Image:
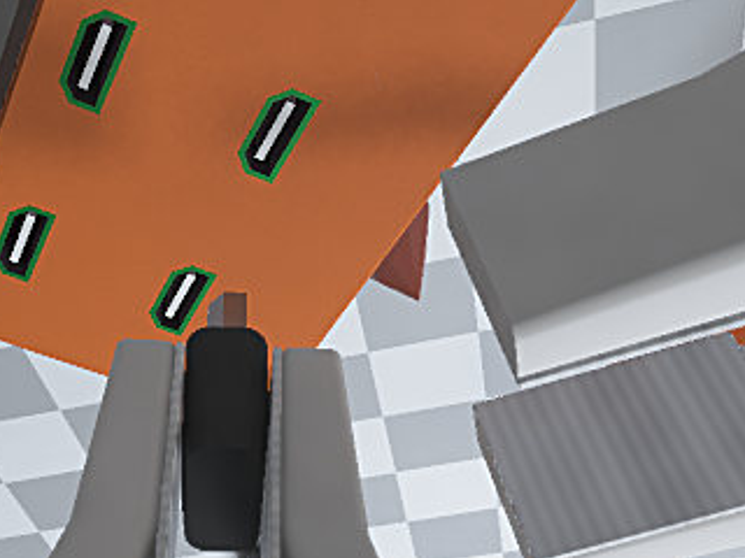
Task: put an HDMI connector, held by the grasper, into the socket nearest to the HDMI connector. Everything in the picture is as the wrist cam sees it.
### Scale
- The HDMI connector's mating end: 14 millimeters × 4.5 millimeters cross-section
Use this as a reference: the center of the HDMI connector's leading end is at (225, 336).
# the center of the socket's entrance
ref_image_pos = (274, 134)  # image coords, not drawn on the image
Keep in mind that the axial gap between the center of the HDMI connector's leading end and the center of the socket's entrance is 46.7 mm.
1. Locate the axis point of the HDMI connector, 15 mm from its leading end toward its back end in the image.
(224, 420)
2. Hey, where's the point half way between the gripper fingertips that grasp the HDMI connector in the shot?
(225, 417)
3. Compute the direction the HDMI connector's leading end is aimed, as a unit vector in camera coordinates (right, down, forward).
[0.02, -0.72, 0.70]
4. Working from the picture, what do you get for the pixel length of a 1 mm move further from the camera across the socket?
5.6
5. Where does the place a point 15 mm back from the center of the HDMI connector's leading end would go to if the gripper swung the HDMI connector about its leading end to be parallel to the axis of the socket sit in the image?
(216, 429)
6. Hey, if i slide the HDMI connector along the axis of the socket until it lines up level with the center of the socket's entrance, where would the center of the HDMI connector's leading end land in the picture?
(245, 110)
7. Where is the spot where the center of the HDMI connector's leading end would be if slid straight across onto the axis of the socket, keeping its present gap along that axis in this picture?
(259, 360)
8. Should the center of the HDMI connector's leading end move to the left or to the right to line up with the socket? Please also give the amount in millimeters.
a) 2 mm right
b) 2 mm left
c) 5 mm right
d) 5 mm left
c
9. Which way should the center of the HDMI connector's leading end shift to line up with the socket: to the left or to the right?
Right
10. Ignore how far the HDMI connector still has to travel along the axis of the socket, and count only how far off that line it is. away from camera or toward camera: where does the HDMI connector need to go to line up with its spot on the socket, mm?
away from camera, 4 mm
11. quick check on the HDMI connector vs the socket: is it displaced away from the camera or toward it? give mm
toward the camera, 4 mm
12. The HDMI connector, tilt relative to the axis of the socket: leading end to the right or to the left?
Left
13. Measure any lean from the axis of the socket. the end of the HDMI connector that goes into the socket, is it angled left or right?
left
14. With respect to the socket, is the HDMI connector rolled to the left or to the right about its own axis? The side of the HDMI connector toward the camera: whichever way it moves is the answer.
Left
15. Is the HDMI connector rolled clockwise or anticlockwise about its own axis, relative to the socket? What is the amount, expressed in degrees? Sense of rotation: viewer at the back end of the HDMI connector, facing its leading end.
21.9 degrees anticlockwise
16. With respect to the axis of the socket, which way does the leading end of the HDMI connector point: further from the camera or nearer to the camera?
Further
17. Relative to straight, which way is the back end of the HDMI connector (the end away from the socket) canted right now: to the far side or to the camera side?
Camera side
